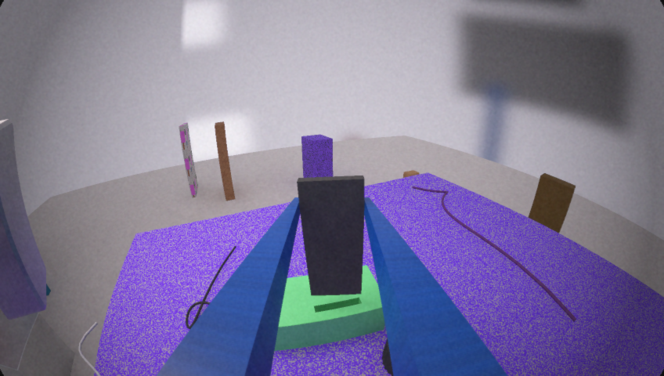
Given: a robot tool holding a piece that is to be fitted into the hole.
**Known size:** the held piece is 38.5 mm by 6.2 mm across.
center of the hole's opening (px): x=337, y=305
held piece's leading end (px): x=336, y=292
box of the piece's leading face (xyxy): [311, 288, 361, 295]
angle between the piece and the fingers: 91°
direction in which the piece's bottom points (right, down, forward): [0.04, 0.93, 0.37]
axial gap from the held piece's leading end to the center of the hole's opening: 18.3 mm
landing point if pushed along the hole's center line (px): x=336, y=306

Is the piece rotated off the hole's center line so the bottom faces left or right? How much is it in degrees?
right, 2°

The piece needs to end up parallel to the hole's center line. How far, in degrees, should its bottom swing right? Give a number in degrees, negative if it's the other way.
-2

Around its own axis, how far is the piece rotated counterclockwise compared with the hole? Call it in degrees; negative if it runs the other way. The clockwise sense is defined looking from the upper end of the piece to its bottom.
-14

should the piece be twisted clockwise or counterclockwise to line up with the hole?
counterclockwise

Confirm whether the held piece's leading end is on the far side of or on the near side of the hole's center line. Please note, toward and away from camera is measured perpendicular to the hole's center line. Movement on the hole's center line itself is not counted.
near side

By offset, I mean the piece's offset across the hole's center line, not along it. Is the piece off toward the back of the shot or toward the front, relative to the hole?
Toward the front
